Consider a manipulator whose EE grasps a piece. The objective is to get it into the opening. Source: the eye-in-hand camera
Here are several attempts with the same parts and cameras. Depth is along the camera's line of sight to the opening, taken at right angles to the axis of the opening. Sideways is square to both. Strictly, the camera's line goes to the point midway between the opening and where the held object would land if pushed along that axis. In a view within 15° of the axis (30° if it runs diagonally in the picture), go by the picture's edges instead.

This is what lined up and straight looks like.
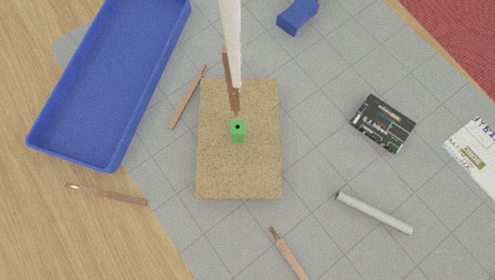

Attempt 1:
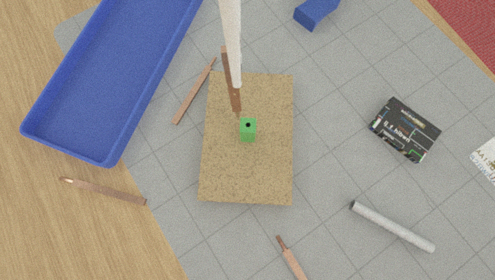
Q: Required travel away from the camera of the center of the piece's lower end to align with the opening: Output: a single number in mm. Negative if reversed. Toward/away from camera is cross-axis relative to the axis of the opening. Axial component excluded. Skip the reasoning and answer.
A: -3.8

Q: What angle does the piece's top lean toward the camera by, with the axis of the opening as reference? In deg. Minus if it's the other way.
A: -1

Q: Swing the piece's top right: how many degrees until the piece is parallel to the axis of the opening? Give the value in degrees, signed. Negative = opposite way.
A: 1
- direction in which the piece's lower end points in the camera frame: [0.02, 0.28, 0.96]

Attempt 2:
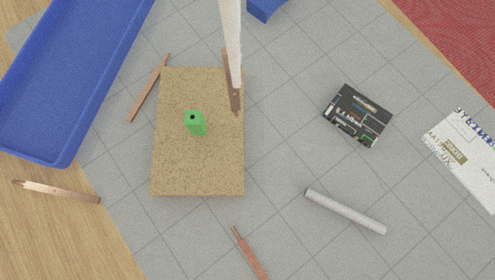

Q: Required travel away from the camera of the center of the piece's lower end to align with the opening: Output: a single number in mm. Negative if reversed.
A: 13.9

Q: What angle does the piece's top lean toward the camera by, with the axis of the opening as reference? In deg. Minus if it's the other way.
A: 0

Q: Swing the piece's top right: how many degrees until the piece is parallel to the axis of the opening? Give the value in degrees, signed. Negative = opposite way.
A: 0
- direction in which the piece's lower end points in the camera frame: [0.00, 0.27, 0.96]
